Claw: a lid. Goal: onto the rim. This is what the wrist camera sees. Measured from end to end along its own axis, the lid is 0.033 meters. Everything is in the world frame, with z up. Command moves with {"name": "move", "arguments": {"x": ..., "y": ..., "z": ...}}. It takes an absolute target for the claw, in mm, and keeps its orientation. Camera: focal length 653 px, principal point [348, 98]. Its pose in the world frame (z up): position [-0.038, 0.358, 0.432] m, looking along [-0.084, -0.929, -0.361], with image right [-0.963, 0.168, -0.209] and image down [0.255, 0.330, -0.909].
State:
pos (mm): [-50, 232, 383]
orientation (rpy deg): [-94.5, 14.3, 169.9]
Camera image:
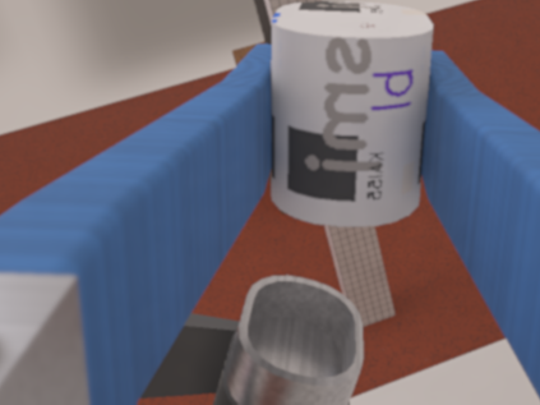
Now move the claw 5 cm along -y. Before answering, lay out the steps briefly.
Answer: Now at [-50, 232, 383]
Move by [0, -50, 0]
x: -50 + 0 = -50
y: 232 - 50 = 182
z: 383 + 0 = 383
So: {"name": "move", "arguments": {"x": -50, "y": 182, "z": 383}}
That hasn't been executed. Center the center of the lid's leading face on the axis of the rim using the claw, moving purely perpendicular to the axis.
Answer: {"name": "move", "arguments": {"x": -48, "y": 242, "z": 384}}
